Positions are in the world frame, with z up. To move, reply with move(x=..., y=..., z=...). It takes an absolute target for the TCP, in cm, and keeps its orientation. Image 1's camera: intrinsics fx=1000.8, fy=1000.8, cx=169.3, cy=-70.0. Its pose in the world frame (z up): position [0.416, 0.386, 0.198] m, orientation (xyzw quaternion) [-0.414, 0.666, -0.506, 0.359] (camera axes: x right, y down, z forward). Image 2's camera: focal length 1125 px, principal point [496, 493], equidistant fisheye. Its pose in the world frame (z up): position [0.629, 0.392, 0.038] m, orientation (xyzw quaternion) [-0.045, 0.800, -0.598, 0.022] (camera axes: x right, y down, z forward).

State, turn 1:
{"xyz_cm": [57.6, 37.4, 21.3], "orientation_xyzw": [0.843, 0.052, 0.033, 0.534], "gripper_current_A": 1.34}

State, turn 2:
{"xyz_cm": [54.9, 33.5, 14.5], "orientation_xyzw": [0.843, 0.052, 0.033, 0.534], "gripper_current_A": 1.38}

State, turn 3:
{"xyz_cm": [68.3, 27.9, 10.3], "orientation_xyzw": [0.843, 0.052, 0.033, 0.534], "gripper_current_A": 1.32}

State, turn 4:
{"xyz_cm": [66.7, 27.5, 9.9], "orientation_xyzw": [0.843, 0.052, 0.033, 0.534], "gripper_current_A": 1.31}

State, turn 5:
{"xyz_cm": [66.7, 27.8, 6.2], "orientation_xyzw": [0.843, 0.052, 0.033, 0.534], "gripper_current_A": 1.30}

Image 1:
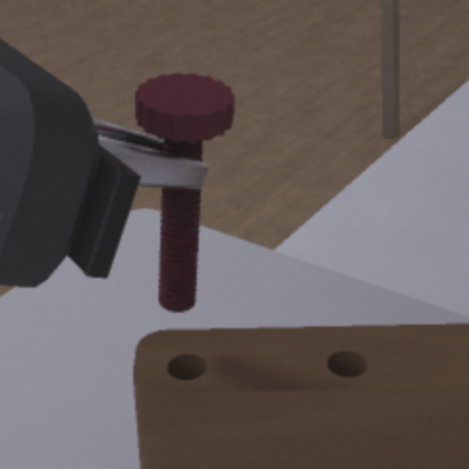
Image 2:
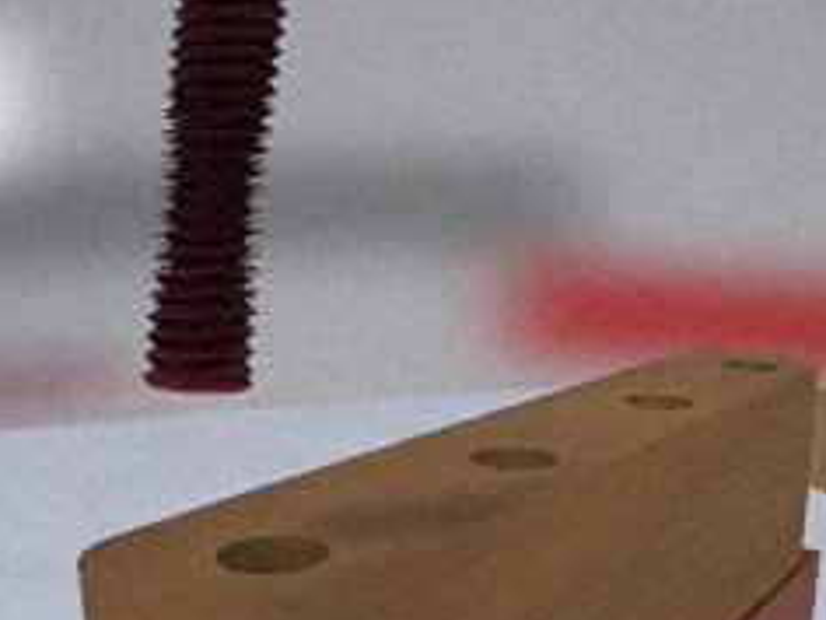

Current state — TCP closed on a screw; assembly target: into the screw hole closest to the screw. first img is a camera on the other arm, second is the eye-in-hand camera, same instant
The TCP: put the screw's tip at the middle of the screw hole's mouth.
move(x=65.9, y=27.9, z=4.5)
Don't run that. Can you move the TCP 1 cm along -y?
move(x=66.7, y=26.8, z=6.2)
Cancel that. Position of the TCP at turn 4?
[66.7, 27.5, 9.9]
